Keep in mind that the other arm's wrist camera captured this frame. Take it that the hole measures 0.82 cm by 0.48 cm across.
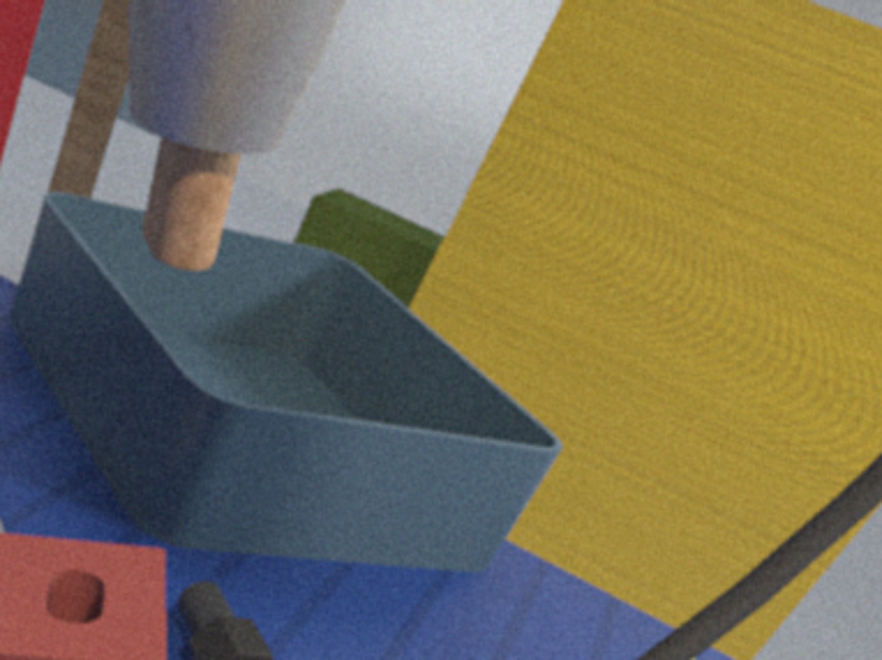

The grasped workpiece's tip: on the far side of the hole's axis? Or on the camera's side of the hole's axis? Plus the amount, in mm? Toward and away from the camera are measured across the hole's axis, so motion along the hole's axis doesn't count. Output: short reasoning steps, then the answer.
Leading end at (176, 248), hole at (75, 596)
Gap along the axis ≈ 28.7 mm
Pushed straight in, it lands at (129, 597)
Its miss has a component of 4.4 px away from the camera
Scale that way ≈ 6.44 px/mm
Offset = 4.4 / 6.44 = 0.7 mm
Answer: far side, 0.7 mm

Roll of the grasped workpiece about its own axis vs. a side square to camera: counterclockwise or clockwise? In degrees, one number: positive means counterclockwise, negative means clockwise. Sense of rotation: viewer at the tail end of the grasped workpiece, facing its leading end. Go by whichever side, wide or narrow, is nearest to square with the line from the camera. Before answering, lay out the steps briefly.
Across its leading end, its midline runs from (146, 245) to (206, 251)
Square to the camera, that would run from (145, 241) to (207, 255)
So it's rolled about 17° counterclockwise
Answer: 17

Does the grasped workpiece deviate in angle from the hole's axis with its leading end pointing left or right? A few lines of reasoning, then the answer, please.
Leading end at (176, 248)
10 mm back along its center line: (211, 94)
If it were straight, that would be at (197, 90)
The difference has a component of 14.4 px right
At about 15.65 px/mm, that's 14.4 / 15.65 = 0.9 mm
Its tail end leans asin(0.9 / 10) = 5° that way, so its leading end points left
Answer: left

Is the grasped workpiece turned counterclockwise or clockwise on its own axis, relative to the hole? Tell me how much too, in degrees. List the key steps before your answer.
Across its leading end, its midline runs from (146, 245) to (206, 251)
Matched to the hole, that would run from (145, 242) to (207, 254)
So it's rolled about 12° counterclockwise
Answer: counterclockwise, 12°

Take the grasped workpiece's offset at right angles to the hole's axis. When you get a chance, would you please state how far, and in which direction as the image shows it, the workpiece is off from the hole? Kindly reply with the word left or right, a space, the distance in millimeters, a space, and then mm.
right 4.5 mm

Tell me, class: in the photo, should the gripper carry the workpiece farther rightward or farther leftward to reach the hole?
It should carry it farther leftward.

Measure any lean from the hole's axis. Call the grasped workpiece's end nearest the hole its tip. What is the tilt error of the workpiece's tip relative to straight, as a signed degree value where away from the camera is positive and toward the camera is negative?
+3°
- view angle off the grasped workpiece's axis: 71°
